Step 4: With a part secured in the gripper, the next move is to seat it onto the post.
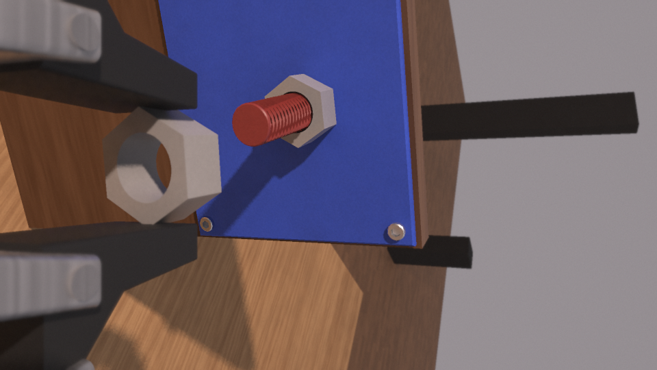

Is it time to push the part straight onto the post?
No. Swing the part's tail end 9 degrees toward the bottom of the picture and 2 degrees away from the viewer, pivoting on its leading end. Shift the part 3.7 mm toward the top of the picture and 2.4 mm away from the viewer. Then slide it straight on.
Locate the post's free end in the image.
[250, 125]
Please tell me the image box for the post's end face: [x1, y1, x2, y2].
[231, 103, 269, 146]
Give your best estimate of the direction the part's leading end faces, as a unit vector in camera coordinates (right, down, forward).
[0.39, -0.11, 0.91]
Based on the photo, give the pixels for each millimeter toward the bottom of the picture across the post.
3.9
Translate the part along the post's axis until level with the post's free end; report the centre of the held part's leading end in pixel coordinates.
[262, 136]
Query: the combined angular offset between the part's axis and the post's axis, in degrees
9 degrees
